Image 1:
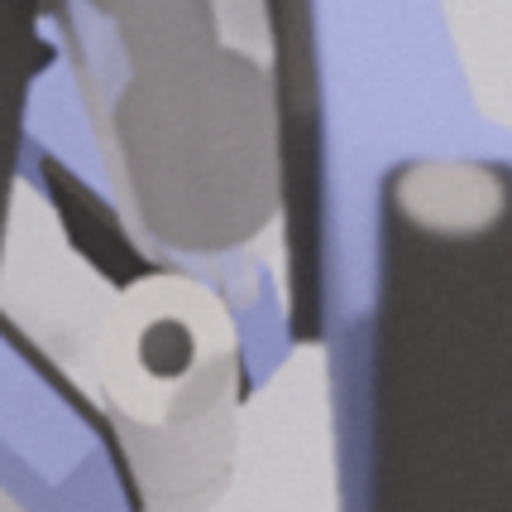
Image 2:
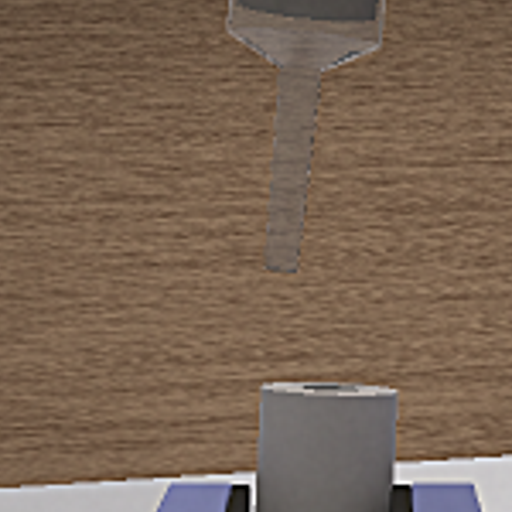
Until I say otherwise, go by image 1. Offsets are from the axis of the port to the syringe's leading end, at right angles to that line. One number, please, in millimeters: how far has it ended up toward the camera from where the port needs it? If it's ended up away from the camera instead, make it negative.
-1 mm
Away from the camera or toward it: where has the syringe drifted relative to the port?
Away from it
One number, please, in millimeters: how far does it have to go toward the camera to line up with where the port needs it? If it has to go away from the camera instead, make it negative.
+1 mm
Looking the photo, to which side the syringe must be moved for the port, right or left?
Left
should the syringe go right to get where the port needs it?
no
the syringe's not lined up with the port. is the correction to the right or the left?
to the left
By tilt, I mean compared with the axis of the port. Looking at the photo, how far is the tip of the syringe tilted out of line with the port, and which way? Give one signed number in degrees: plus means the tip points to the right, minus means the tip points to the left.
5°
